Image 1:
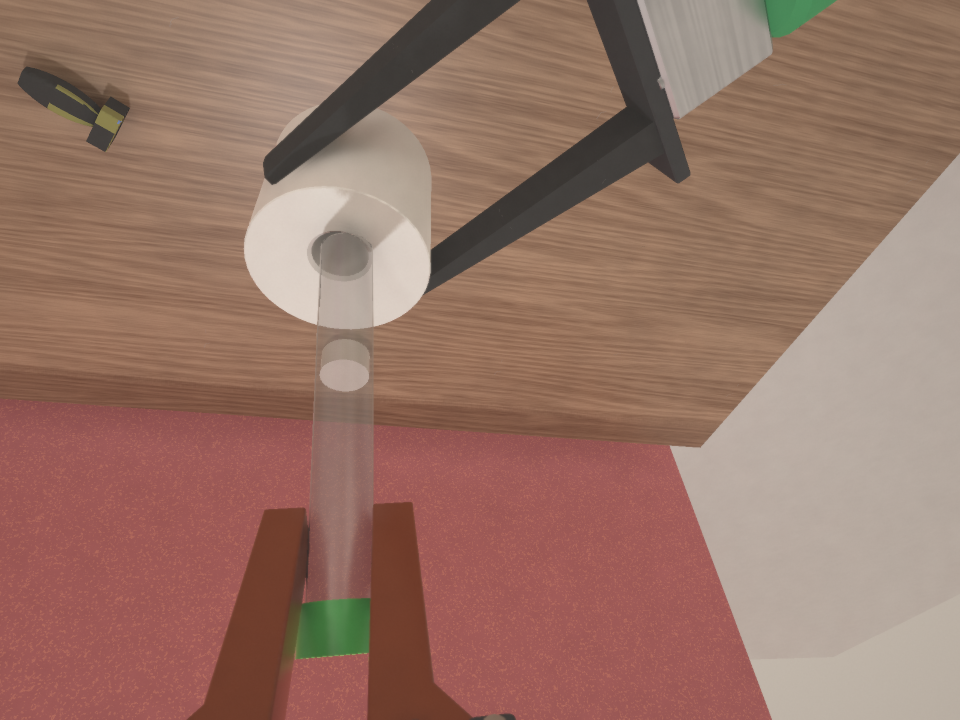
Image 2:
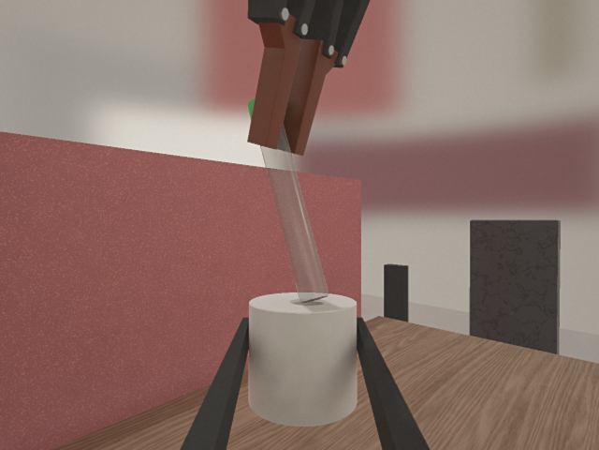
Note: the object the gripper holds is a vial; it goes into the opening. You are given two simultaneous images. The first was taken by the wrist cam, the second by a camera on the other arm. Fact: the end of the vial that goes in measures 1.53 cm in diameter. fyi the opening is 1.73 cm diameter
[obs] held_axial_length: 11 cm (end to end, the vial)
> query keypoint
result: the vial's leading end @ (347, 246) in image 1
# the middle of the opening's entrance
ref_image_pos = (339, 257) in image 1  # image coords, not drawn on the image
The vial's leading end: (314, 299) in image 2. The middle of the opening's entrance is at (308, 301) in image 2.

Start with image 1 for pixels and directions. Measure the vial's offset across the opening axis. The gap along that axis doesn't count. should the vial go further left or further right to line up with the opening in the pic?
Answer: further left
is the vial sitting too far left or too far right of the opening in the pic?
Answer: too far right
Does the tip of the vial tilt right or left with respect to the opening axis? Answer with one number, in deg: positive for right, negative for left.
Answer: -6
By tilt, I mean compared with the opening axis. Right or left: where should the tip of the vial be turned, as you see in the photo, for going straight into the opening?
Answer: right
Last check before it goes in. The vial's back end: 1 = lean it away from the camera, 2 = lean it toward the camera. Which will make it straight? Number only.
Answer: 2
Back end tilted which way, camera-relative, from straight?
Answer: Away from the camera.
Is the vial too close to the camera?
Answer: Yes.
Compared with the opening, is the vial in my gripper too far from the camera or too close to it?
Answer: It's too close to the camera.
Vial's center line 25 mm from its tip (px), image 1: (345, 320)
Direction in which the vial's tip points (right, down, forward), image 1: [-0.08, -0.90, 0.43]
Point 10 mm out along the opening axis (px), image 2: (308, 282)
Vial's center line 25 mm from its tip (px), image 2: (302, 251)
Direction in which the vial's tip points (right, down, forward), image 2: [0.25, 0.96, -0.13]
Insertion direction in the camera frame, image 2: [0.00, 1.00, -0.03]
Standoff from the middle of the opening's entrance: 2.2 mm
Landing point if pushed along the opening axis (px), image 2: (314, 303)
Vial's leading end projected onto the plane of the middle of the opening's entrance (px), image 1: (347, 242)
